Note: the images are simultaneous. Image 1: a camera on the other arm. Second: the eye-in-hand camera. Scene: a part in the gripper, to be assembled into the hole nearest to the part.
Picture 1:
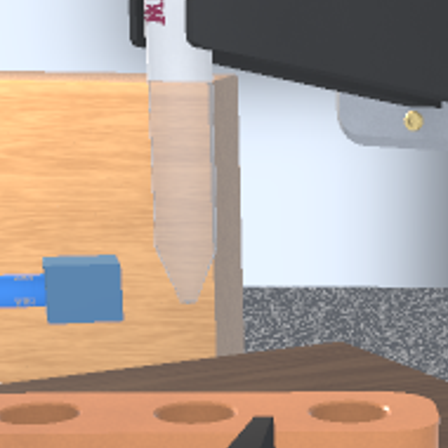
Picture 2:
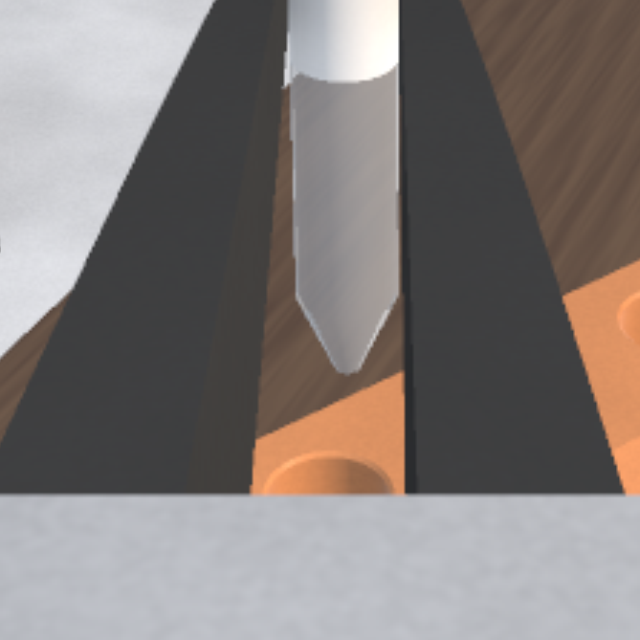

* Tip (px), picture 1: (188, 302)
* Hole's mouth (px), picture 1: (195, 412)
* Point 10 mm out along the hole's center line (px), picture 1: (194, 361)
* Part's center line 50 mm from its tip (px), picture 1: (178, 22)
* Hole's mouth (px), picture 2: (328, 495)
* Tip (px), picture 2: (347, 366)
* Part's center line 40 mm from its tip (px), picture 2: (344, 57)
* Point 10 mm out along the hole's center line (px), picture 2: (327, 429)
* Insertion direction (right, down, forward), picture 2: [0.00, 0.91, 0.42]
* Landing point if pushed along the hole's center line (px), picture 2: (348, 506)
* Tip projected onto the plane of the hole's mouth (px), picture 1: (192, 407)
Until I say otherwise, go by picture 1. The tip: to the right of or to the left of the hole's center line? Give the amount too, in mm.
Left, 0.7 mm
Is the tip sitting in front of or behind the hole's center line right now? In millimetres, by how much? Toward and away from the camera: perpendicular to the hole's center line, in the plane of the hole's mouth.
Behind, 3.0 mm
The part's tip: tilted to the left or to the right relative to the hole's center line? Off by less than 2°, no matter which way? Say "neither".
neither
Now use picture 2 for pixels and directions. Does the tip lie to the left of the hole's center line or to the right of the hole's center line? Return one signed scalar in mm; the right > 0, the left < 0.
2.4
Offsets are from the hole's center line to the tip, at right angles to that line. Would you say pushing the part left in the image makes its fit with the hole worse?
No
